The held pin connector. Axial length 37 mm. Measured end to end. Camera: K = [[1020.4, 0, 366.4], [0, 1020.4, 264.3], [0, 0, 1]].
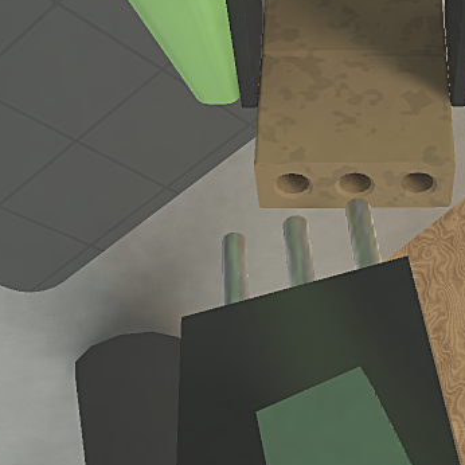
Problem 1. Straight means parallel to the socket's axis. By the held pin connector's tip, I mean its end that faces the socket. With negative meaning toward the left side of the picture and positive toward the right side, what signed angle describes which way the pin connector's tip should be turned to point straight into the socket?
+6°
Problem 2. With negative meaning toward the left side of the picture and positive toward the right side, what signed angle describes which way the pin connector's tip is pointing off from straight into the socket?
-6°
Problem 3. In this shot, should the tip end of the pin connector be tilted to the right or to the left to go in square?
It should be tilted to the right.
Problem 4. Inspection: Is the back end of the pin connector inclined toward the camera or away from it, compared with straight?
The back end is inclined 18° toward the camera.
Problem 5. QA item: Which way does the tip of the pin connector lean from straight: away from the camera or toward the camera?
The tip leans 18° away from the camera.
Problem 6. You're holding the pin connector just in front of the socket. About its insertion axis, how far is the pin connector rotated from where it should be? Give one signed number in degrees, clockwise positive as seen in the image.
-13°
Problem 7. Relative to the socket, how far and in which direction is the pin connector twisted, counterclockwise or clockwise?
It's twisted 13° counterclockwise.
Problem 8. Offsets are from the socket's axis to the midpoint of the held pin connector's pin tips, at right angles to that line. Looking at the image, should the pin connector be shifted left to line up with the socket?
No
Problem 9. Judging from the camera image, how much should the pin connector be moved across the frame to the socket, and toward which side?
4.7 mm toward the right
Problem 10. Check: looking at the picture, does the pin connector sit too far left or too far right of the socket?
Too far left
